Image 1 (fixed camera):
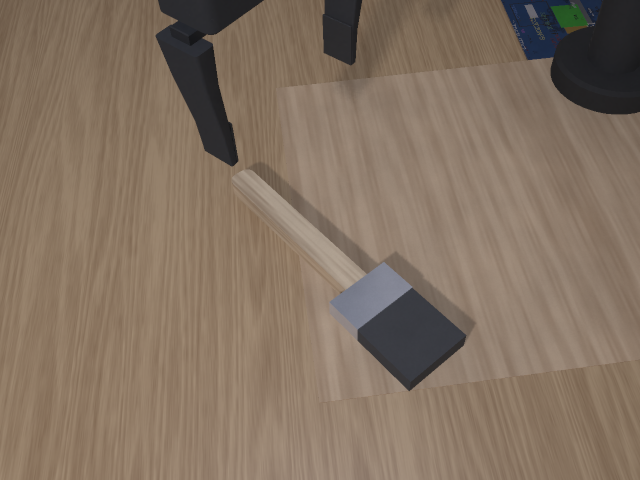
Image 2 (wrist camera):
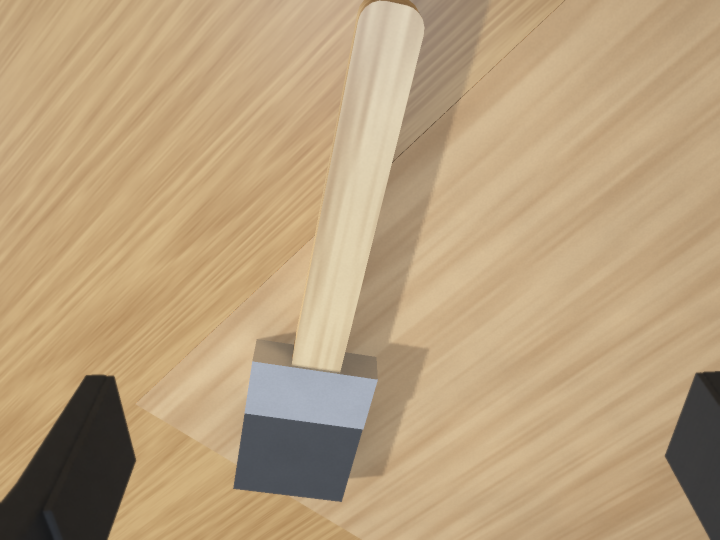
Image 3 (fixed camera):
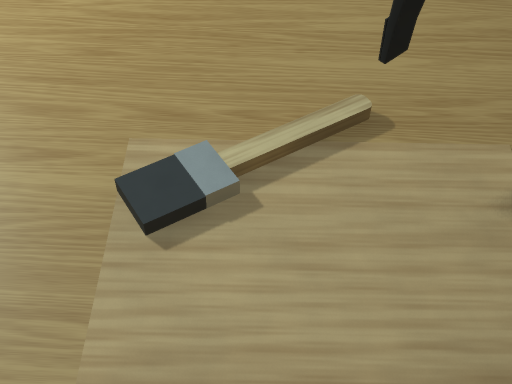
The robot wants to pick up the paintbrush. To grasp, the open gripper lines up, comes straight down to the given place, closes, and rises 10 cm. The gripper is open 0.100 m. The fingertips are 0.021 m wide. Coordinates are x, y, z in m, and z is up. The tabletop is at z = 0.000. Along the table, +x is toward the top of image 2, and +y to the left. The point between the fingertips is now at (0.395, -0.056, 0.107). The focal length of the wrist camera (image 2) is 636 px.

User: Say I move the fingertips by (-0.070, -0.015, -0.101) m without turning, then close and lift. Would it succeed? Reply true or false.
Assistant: false
